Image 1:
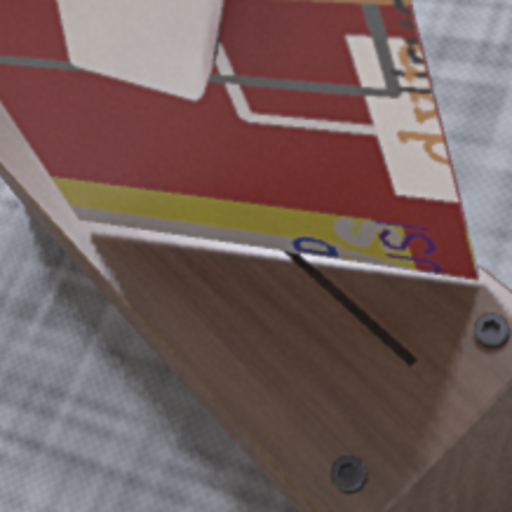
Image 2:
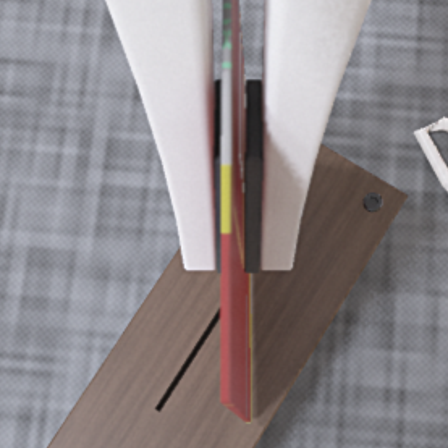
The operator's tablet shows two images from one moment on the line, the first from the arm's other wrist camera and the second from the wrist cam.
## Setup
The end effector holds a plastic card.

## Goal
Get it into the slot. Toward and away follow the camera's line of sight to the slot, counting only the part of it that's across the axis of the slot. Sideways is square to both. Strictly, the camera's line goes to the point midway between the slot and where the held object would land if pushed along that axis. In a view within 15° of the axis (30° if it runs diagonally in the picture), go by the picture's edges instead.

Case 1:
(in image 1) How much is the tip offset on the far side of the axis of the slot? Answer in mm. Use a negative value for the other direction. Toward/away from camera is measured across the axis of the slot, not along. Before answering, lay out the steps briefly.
Tip at (264, 245), slot at (264, 228)
Gap along the axis ≈ 1.8 mm
Pushed straight in, it lands at (268, 252)
Its miss has a component of 23.6 px nearer to the camera
Scale that way ≈ 6.58 px/mm
Offset = 23.6 / 6.58 = 3.6 mm
Final answer: -3.6

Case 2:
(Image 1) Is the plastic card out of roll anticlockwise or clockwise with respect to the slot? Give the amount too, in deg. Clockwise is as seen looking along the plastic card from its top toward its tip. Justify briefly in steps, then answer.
Across its tip, its midline runs from (89, 219) to (467, 276)
Matched to the slot, that would run from (149, 139) to (409, 378)
So it's rolled about 32° anticlockwise
Final answer: 32 deg anticlockwise

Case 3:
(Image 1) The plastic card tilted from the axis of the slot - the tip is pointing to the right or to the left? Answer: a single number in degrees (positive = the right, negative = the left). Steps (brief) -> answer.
Tip at (264, 245)
20 mm back along its center line: (221, 156)
If it were straight, that would be at (216, 160)
The difference has a component of 6.6 px to the right
At about 8.66 px/mm, that's 6.6 / 8.66 = 0.8 mm
Its top leans asin(0.8 / 20) = 2° that way, so its tip points to the left
Final answer: -2

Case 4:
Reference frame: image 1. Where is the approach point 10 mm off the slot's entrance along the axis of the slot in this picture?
(241, 187)

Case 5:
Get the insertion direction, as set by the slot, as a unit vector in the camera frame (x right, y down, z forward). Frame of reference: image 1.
[0.34, 0.62, 0.70]

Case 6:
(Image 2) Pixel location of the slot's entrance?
(232, 293)

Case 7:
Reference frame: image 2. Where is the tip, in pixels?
(249, 284)

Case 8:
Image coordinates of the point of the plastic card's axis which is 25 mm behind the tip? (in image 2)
(245, 257)

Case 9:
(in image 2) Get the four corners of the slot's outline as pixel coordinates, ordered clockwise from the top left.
(297, 185), (303, 188), (162, 407), (157, 404)

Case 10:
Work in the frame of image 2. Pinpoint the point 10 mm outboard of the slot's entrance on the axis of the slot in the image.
(231, 285)

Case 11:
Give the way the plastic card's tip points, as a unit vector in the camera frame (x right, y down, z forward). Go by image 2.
[0.04, 0.25, 0.97]

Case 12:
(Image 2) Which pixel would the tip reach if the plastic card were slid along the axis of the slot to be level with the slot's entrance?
(249, 285)

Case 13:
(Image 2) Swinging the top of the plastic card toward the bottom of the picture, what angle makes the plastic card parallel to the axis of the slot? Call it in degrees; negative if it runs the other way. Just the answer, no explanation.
1

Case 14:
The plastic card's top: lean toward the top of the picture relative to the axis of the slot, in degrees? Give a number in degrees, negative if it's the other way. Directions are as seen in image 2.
1
